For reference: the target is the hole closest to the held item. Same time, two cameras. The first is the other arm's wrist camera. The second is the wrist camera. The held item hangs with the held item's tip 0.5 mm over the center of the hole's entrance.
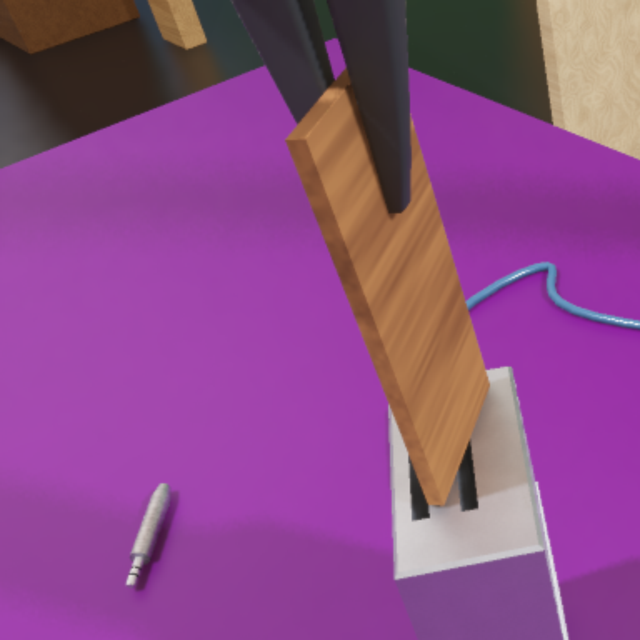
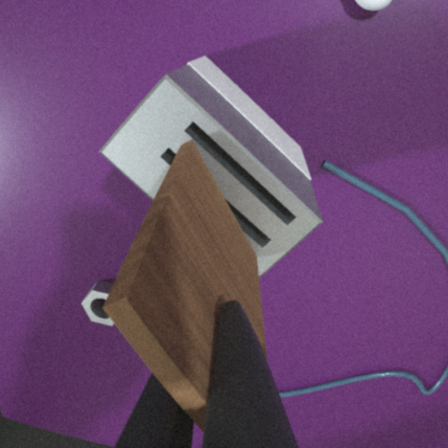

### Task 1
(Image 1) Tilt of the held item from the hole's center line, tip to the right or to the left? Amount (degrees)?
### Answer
right, 3°
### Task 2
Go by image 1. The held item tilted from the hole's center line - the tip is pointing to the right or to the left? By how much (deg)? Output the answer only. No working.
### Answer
right, 3°
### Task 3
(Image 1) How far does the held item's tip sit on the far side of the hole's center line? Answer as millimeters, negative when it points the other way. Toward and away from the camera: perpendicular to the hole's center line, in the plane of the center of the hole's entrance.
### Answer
2
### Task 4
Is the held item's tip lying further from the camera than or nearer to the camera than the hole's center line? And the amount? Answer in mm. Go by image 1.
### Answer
further, 2 mm
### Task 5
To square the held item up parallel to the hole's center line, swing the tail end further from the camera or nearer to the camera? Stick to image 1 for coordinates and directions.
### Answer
nearer
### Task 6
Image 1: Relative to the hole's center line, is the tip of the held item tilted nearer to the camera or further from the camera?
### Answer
nearer
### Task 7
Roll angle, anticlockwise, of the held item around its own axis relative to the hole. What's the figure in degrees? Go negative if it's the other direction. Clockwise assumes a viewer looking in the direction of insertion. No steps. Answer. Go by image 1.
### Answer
-19
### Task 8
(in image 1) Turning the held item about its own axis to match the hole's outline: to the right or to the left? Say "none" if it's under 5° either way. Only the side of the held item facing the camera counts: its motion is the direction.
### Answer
right
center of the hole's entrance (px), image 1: (462, 447)
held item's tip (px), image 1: (461, 442)
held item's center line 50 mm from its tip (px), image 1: (407, 282)
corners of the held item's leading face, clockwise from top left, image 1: (476, 385), (490, 385), (444, 506), (428, 505)
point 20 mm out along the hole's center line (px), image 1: (447, 389)
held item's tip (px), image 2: (220, 202)
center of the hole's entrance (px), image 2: (216, 199)
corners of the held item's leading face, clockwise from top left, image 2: (181, 144), (192, 139), (256, 255), (246, 260)
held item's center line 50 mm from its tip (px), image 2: (214, 274)
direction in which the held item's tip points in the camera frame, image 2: [-0.04, -0.32, 0.95]
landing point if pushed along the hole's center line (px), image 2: (220, 202)
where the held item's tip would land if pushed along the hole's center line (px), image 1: (461, 443)
